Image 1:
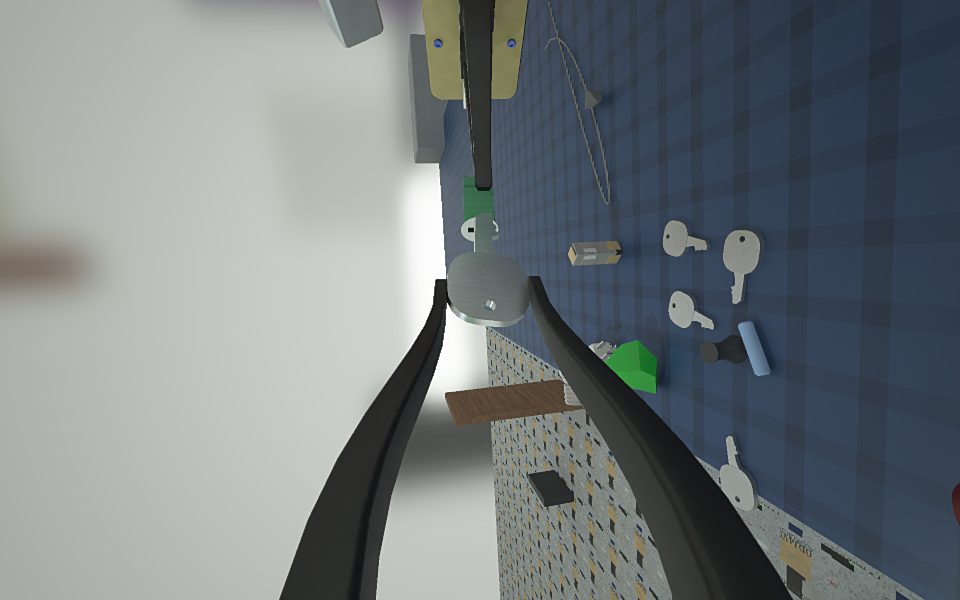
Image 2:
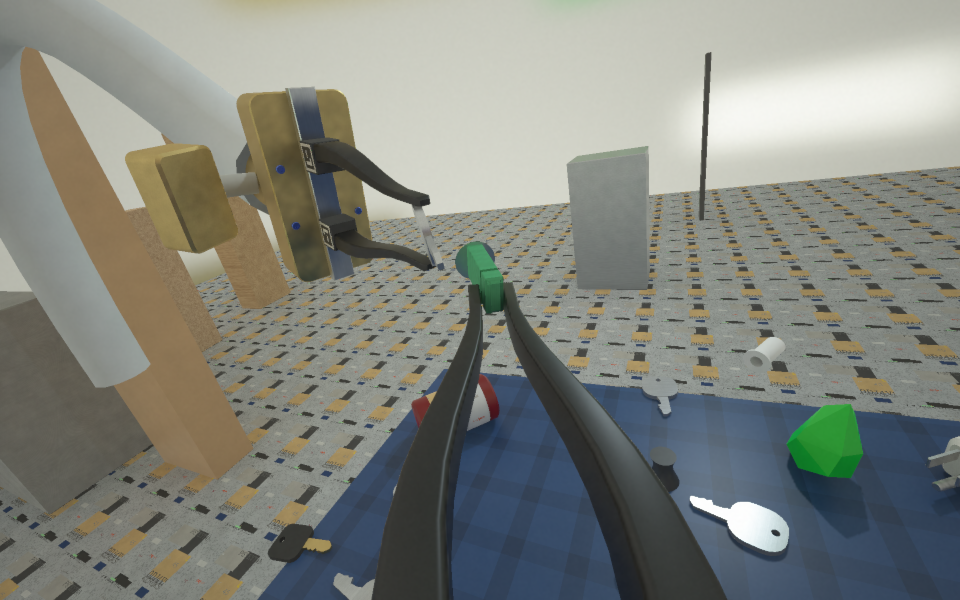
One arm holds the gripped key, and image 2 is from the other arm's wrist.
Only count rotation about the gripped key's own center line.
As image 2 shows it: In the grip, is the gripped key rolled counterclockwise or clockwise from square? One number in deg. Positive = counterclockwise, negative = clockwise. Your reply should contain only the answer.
+11

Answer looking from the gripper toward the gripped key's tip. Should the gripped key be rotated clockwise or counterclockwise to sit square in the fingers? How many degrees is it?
Counterclockwise, 11°

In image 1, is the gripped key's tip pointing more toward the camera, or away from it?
Away

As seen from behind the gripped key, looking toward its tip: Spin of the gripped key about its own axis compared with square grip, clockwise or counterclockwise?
Clockwise
